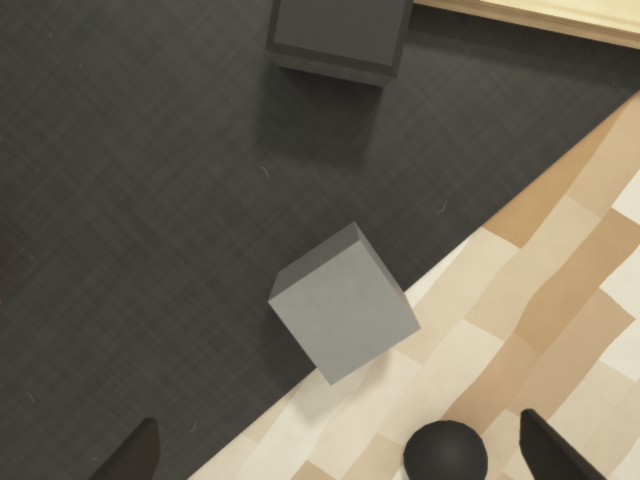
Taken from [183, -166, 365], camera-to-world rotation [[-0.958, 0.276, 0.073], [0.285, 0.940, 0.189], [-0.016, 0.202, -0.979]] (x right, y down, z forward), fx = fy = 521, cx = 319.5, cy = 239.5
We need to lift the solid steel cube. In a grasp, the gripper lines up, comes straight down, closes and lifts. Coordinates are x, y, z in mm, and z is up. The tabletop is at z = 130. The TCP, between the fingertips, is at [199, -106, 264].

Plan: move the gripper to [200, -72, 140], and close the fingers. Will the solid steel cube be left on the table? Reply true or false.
true

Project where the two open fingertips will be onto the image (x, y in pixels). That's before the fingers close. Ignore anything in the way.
[268, 345] and [436, 341]

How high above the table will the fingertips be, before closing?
10 mm

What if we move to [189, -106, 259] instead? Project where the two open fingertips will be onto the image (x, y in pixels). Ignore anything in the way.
[205, 413] and [553, 405]

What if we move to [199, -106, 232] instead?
[195, 370] and [477, 363]

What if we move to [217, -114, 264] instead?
[65, 423] and [425, 414]

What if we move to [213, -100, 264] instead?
[106, 475] and [459, 468]
